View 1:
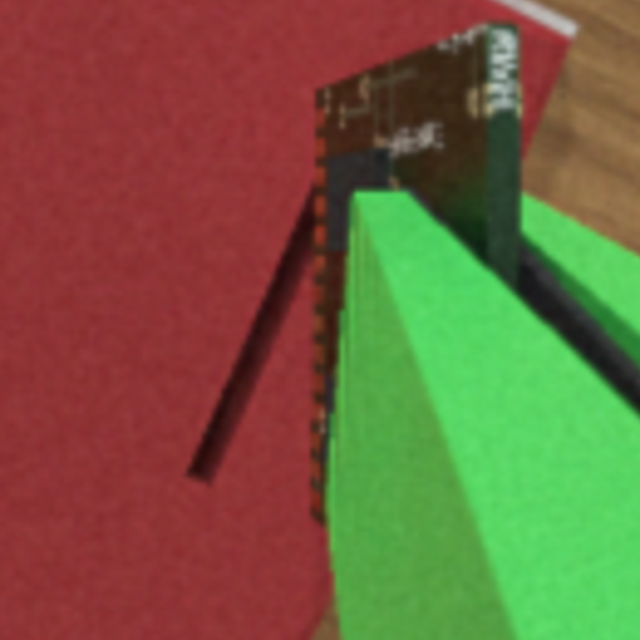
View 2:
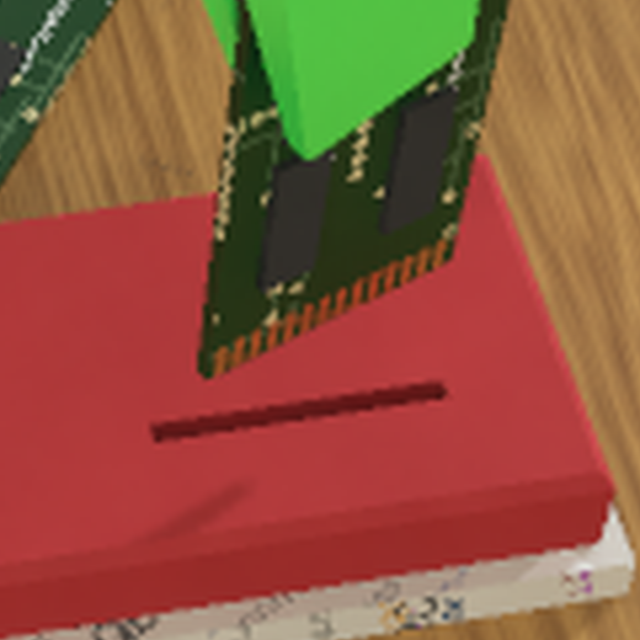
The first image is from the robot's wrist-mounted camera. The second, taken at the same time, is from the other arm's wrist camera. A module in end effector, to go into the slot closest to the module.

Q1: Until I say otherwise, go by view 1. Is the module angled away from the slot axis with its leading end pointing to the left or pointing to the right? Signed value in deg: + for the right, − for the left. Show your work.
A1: Leading end at (324, 303)
10 mm back along its center line: (353, 309)
If it were straight, that would be at (358, 318)
The difference has a component of 5.8 px to the left
At about 14.99 px/mm, that's 5.8 / 14.99 = 0.4 mm
Its tail end leans asin(0.4 / 10) = 2° that way, so its leading end points to the right
=> 2
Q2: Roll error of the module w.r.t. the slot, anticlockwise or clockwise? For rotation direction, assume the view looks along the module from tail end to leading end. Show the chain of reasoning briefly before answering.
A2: Across its leading end, its midline runs from (319, 515) to (324, 90)
Matched to the slot, that would run from (239, 499) to (405, 109)
So it's rolled about 23° anticlockwise
=> anticlockwise
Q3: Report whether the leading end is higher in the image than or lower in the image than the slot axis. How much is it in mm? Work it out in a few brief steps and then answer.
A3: Leading end at (324, 303), slot at (277, 301)
Gap along the axis ≈ 13.9 mm
Pushed straight in, it lands at (282, 286)
Its miss has a component of 15.2 px toward the top of the picture
Scale that way ≈ 13.11 px/mm
Offset = 15.2 / 13.11 = 1.2 mm
=> 1.2 mm higher
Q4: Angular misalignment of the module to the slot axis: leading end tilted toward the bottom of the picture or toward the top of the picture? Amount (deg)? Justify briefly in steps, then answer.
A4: Leading end at (324, 303)
10 mm back along its center line: (353, 309)
If it were straight, that would be at (358, 318)
The difference has a component of 9.1 px toward the top of the picture
At about 15.55 px/mm, that's 9.1 / 15.55 = 0.6 mm
Its tail end leans asin(0.6 / 10) = 3° that way, so its leading end points toward the bottom of the picture
=> 3 degrees down
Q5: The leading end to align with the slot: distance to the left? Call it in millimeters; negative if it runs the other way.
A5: 0.4
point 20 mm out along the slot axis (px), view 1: (338, 330)
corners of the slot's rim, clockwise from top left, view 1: (341, 113), (368, 126), (211, 488), (183, 476)
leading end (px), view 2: (325, 316)
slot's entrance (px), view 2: (300, 411)
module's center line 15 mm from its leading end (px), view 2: (346, 198)
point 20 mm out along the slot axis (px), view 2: (319, 275)
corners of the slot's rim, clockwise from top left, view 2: (149, 424), (443, 379), (450, 397), (154, 442)
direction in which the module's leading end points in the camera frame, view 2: [-0.03, 0.58, 0.82]
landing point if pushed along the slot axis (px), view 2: (311, 408)
